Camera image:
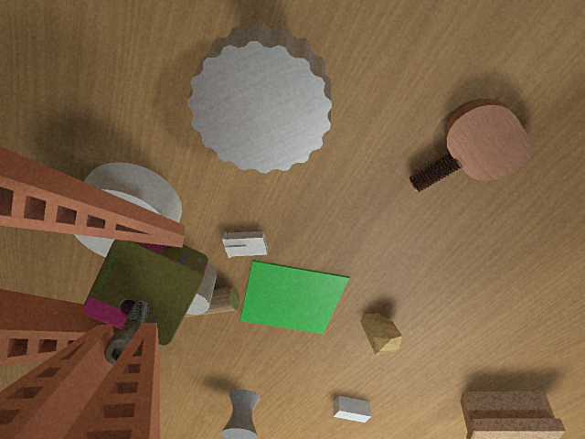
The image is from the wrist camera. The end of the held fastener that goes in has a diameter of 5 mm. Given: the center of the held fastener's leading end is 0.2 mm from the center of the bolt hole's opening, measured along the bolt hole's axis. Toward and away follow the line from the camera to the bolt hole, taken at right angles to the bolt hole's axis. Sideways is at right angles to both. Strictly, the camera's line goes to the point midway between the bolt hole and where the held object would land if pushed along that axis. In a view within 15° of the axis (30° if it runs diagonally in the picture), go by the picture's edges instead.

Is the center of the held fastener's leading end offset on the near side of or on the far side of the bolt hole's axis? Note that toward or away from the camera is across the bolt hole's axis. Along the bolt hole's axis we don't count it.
near side
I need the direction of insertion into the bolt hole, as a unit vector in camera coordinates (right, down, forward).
[-0.09, -0.26, 0.96]
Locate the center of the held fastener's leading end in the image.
(141, 307)
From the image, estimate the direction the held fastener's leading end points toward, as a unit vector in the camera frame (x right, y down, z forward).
[-0.12, -0.27, 0.95]
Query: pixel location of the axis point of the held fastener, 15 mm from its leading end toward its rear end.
(129, 334)
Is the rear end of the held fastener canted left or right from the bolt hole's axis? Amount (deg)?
right, 2°
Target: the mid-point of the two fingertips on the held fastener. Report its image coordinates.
(129, 340)
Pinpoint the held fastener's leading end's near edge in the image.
(145, 301)
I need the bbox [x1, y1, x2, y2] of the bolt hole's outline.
[119, 300, 137, 315]
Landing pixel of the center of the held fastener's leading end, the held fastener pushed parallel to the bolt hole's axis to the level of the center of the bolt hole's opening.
(141, 307)
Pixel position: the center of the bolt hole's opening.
(128, 308)
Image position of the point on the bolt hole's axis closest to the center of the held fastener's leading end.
(128, 308)
